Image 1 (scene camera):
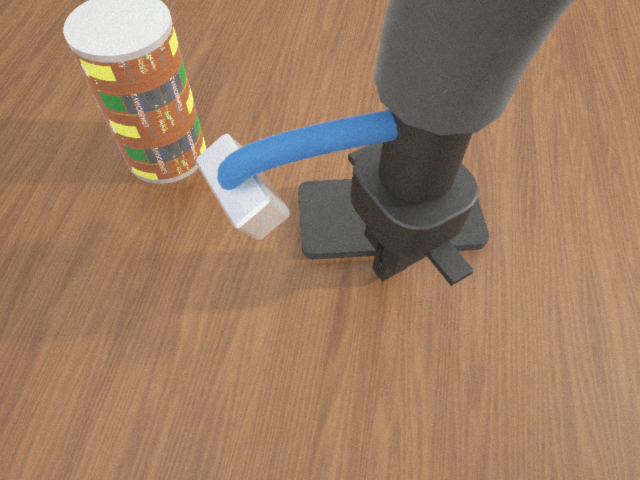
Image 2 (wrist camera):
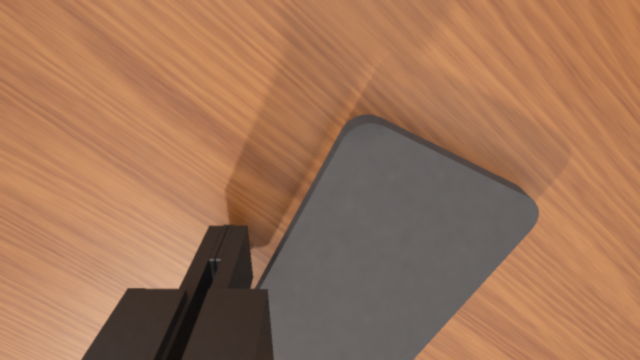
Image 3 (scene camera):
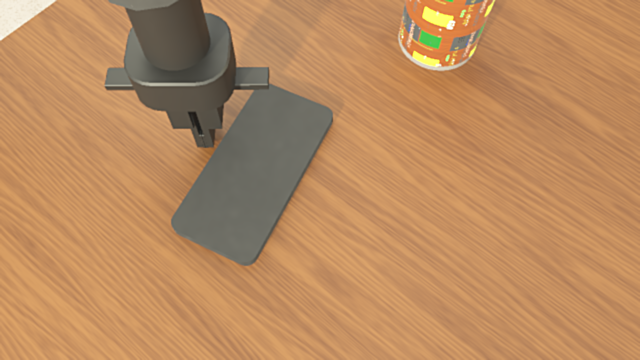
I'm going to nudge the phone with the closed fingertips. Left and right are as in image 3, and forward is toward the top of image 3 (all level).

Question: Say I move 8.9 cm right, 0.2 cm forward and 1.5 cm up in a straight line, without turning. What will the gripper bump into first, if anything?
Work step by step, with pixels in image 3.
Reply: Path of the gripper's tip: (207, 136) to (322, 124)
Height above the table: 0.4 cm to 1.9 cm
After 0.4 cm, a finger hits the phone at (219, 146).
Answer: The phone
